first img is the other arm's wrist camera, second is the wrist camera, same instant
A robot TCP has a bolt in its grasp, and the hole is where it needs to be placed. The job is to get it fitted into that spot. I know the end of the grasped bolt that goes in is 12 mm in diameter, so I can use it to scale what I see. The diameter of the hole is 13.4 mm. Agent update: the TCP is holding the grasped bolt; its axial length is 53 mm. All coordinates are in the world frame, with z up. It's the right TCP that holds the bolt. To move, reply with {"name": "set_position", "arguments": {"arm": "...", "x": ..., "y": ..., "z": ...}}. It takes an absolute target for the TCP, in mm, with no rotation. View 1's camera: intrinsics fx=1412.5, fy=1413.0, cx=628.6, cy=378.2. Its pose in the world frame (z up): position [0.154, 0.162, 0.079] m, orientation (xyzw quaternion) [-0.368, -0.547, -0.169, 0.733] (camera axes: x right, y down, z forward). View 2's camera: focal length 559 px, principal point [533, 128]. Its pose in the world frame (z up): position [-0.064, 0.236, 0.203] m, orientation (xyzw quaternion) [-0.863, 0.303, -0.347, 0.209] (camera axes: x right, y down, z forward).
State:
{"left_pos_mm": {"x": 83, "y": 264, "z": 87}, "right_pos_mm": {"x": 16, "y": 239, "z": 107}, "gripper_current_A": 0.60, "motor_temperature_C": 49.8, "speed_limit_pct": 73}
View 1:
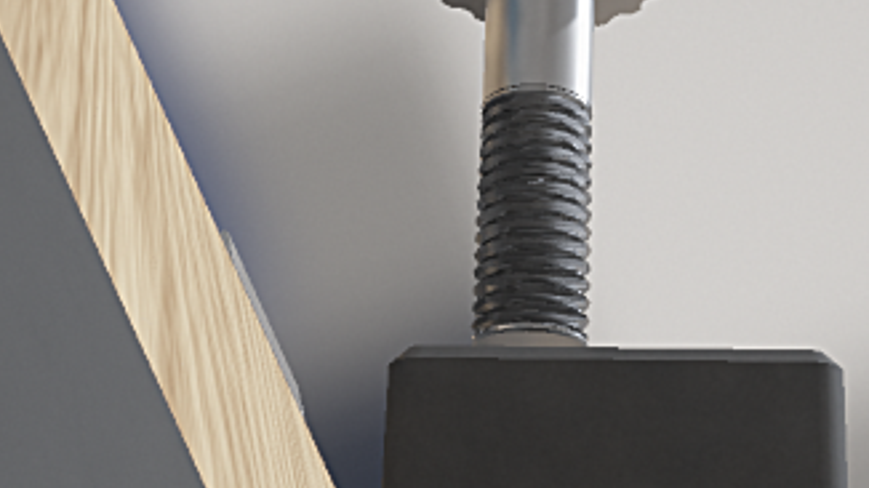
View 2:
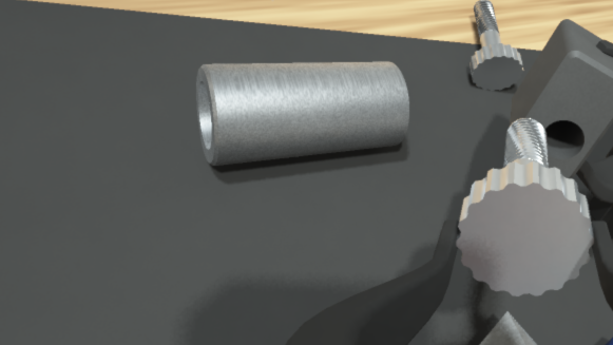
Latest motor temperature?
49.8 C
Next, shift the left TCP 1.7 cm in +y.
{"name": "set_position", "arguments": {"arm": "left", "x": 83, "y": 281, "z": 87}}
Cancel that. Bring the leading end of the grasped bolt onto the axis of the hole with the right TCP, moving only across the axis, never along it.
{"name": "set_position", "arguments": {"arm": "right", "x": 22, "y": 229, "z": 109}}
